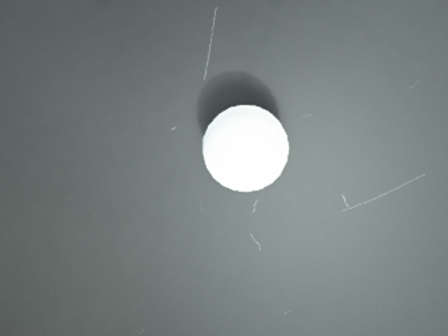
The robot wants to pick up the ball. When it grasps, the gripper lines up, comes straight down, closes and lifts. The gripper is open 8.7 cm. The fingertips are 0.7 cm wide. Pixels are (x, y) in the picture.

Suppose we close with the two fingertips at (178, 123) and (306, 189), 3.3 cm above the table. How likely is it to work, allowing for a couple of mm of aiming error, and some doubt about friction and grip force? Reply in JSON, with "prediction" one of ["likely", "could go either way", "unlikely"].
{"prediction": "could go either way"}
